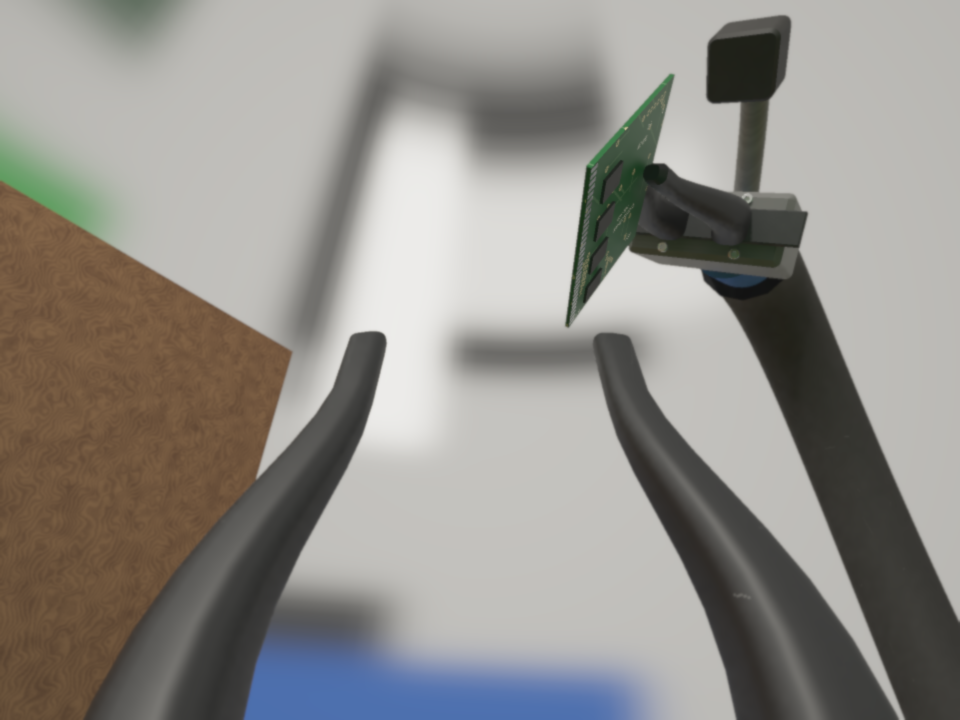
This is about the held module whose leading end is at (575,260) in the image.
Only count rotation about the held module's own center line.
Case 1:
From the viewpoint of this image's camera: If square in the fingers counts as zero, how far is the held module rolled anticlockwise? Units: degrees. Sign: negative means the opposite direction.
-17
